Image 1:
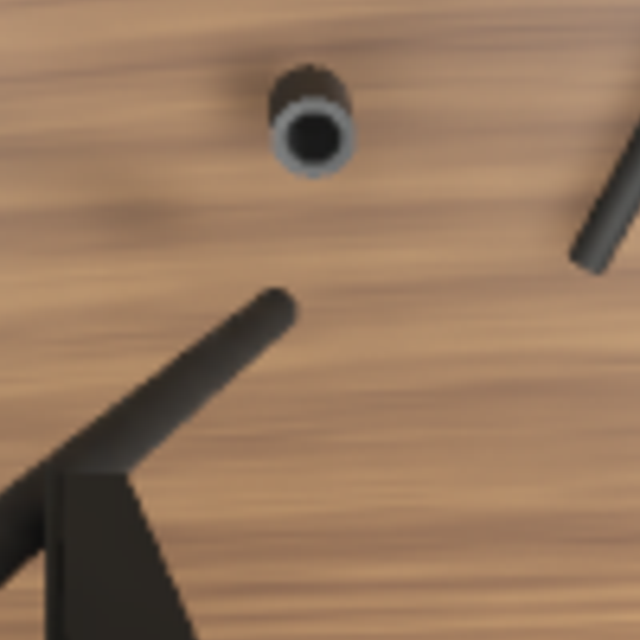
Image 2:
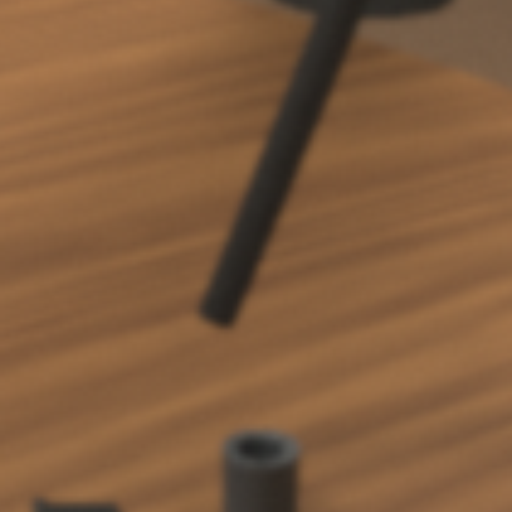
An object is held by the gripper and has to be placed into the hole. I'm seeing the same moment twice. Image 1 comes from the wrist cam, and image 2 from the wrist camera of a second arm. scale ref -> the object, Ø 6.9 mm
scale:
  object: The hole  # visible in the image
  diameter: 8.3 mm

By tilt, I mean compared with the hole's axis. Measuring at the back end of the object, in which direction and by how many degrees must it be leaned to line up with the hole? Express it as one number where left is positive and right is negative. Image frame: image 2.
+20°
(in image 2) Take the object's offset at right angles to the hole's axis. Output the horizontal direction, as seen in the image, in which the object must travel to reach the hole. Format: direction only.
right
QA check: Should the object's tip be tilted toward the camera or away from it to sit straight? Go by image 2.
The tip should be tilted 4° toward the camera.
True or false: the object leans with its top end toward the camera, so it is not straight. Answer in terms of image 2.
True
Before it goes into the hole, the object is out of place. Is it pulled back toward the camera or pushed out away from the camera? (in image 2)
Pushed out
